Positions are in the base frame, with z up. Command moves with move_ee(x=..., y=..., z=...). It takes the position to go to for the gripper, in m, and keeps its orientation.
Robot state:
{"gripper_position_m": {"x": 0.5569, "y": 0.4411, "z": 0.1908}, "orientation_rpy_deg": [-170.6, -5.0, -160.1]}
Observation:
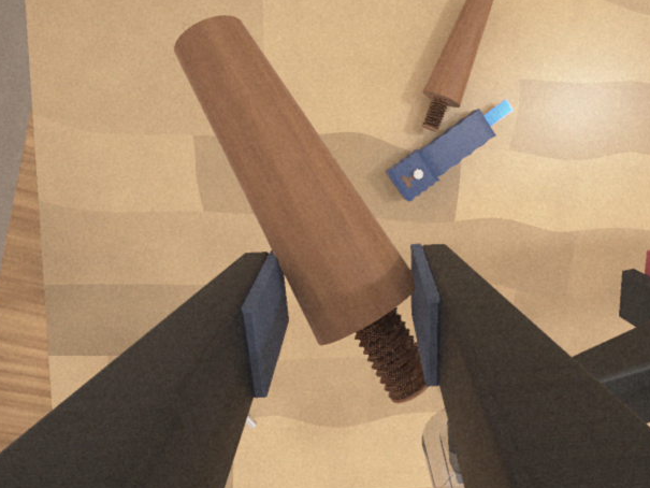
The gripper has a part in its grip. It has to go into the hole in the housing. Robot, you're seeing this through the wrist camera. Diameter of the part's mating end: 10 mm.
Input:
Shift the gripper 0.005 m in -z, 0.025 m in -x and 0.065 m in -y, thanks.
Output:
move_ee(x=0.5319, y=0.3761, z=0.1858)
